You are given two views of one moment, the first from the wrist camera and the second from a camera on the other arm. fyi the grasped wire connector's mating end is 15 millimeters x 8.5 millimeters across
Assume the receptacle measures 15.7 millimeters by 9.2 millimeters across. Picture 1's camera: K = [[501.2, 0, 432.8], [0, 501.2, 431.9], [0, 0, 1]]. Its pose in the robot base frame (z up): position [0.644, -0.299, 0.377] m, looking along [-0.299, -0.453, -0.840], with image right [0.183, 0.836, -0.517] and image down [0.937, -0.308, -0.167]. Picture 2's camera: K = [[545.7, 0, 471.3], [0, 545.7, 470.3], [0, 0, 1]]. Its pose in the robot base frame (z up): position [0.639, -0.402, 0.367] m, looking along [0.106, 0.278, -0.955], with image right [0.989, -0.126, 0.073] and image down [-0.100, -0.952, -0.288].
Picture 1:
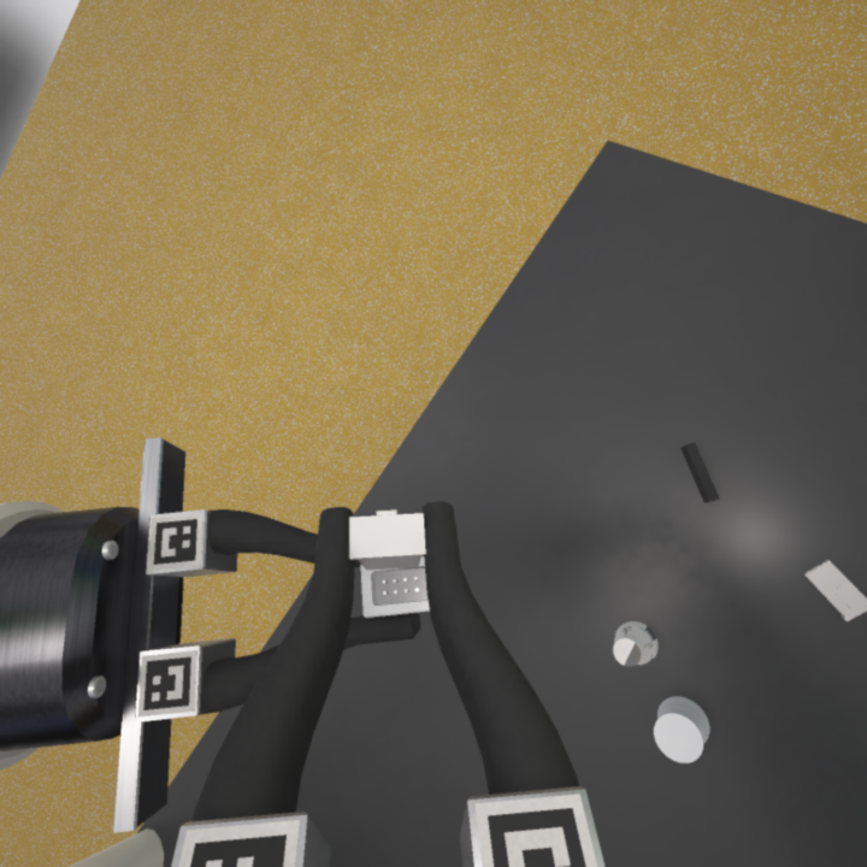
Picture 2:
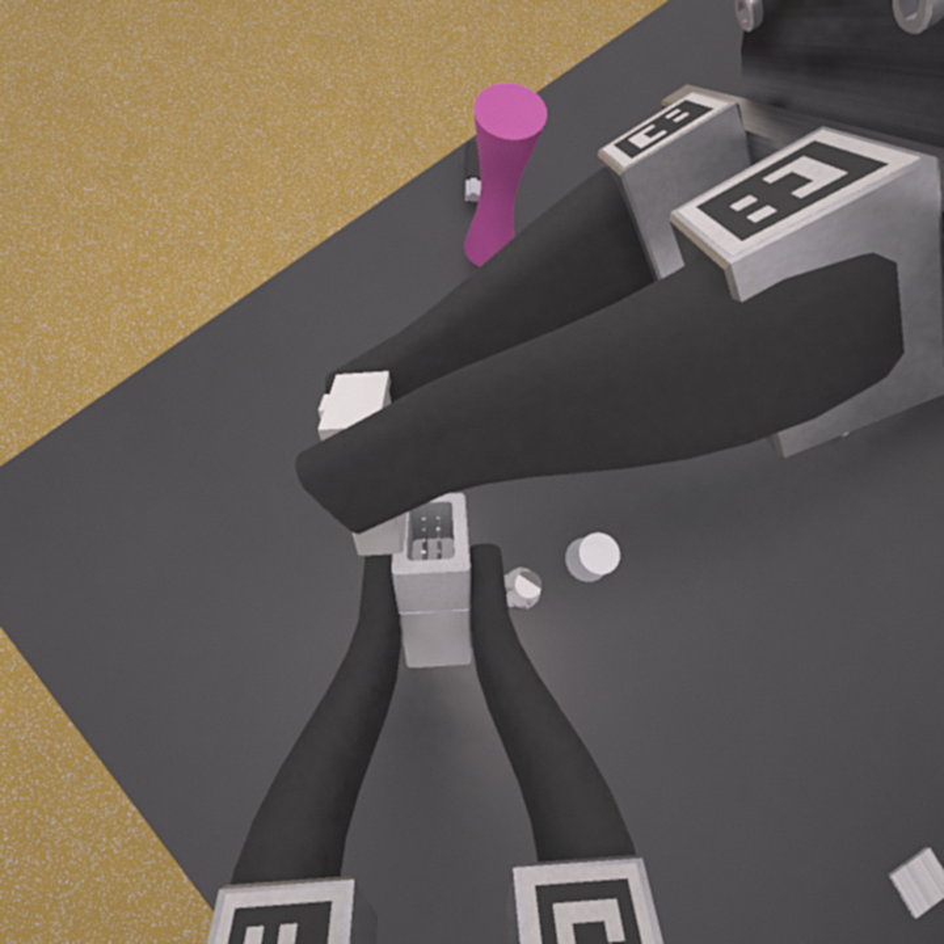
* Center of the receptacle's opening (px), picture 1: (400, 585)
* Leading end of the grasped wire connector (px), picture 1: (391, 553)
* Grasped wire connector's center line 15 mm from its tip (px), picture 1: (389, 544)
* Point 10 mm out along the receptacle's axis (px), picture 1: (398, 585)
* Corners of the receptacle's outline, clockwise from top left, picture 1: (370, 571), (426, 565), (430, 600), (372, 606)
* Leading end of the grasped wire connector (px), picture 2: (384, 526)
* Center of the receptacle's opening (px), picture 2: (430, 529)
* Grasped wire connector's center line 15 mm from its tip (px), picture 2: (371, 466)
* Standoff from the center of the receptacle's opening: 3 mm
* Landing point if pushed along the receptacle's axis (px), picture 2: (386, 537)
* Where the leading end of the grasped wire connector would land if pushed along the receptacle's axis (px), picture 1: (392, 553)
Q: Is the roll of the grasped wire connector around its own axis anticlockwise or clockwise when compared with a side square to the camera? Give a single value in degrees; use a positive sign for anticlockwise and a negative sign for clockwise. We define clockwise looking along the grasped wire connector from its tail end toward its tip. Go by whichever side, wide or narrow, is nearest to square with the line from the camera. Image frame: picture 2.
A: -14
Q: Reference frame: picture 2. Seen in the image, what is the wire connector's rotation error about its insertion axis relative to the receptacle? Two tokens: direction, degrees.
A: clockwise 2
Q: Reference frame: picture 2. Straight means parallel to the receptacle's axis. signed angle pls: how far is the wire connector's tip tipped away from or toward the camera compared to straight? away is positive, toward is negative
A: -2°
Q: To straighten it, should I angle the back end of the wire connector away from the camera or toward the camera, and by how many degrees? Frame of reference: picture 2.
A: Toward the camera, 2 degrees
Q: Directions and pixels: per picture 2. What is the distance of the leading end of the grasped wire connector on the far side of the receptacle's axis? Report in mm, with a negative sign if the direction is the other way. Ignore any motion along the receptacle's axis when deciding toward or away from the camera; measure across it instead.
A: 0
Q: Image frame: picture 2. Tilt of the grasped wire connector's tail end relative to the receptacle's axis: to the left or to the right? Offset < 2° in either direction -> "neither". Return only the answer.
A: Left
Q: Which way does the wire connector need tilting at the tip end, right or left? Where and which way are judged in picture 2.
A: Left
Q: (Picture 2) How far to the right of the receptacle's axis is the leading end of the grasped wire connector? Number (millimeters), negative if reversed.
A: -9
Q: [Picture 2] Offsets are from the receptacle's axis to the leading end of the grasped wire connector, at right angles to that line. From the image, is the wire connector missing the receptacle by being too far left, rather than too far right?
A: Yes
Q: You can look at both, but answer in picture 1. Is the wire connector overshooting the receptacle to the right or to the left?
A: left
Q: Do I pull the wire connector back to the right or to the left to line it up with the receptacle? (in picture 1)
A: right
